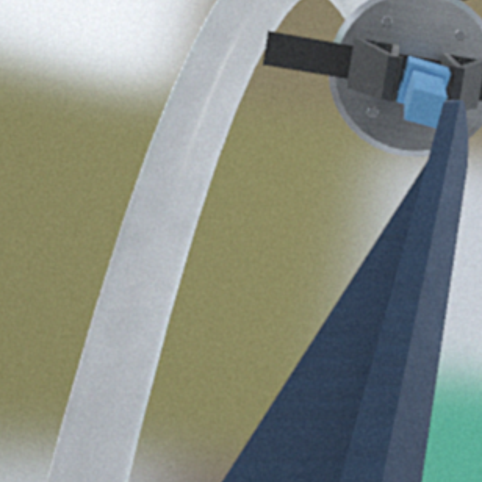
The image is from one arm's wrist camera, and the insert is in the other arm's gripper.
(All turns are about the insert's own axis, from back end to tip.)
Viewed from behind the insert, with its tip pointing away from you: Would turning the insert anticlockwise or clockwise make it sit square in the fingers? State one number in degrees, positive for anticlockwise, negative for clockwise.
-7
